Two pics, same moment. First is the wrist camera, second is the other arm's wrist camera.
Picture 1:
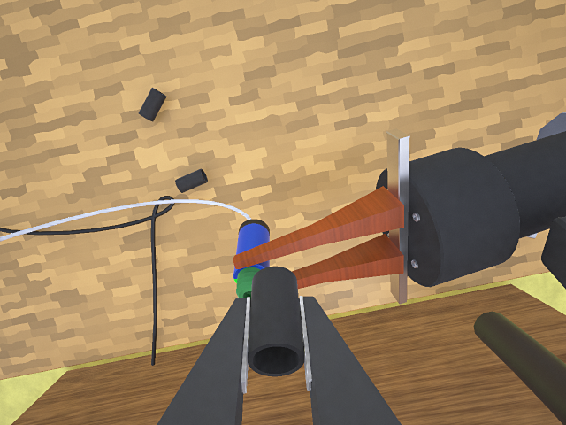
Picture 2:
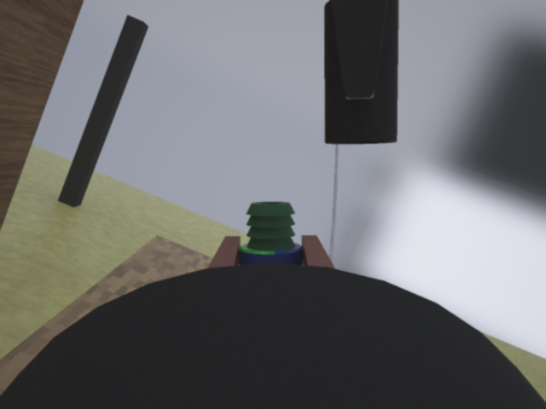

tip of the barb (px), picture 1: (250, 296)
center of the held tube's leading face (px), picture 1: (274, 282)
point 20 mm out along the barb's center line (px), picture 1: (248, 328)
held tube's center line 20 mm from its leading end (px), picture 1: (275, 320)
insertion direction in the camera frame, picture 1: [-0.03, -0.56, 0.83]
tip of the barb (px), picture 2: (270, 203)
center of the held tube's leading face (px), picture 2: (360, 142)
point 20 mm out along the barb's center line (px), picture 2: (269, 139)
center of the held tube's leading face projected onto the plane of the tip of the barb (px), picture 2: (360, 207)
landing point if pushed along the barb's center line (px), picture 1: (274, 255)
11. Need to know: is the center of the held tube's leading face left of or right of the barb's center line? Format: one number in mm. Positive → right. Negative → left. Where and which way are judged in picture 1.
11
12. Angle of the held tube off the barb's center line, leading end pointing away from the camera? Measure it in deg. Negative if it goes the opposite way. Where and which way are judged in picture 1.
0.0
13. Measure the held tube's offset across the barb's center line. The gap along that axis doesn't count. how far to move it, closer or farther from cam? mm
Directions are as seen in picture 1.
farther, 29 mm
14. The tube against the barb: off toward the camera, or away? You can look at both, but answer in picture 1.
toward the camera
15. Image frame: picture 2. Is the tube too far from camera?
No
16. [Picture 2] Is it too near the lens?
Yes
